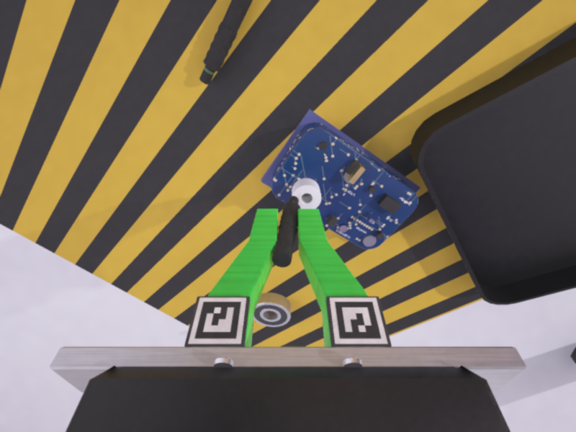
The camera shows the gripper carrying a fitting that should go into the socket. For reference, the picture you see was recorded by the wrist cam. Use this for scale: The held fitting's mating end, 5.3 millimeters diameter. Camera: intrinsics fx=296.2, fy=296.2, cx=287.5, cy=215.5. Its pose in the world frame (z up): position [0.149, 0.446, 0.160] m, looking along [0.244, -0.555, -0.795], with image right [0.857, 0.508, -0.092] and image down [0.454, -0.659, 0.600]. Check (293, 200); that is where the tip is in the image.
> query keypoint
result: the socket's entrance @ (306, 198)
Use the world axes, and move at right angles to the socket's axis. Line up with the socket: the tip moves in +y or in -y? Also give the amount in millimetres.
3.3 mm +y
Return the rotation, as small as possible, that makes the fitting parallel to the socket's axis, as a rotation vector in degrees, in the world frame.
[-7, 4, -1]
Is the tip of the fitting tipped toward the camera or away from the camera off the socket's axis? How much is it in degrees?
3° toward
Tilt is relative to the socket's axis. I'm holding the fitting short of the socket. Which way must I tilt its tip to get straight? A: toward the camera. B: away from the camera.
B
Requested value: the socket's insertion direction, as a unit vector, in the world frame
[-0.01, -0.17, -0.99]
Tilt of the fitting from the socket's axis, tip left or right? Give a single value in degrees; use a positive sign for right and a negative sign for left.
7
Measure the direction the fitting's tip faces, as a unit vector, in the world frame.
[0.06, -0.05, -1.00]
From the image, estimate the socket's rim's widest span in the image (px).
11
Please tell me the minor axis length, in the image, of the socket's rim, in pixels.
10
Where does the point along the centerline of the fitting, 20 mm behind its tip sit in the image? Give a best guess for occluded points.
(289, 221)
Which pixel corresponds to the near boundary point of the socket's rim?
(306, 193)
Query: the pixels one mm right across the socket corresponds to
1.9
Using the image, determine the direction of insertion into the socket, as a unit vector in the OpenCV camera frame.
[0.00, -0.48, 0.87]
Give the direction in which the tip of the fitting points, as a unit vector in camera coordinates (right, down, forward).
[0.12, -0.54, 0.83]
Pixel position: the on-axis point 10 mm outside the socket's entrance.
(307, 207)
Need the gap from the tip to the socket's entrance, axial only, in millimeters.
2.1
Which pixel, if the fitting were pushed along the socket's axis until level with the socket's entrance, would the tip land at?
(293, 198)
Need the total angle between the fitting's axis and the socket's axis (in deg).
8
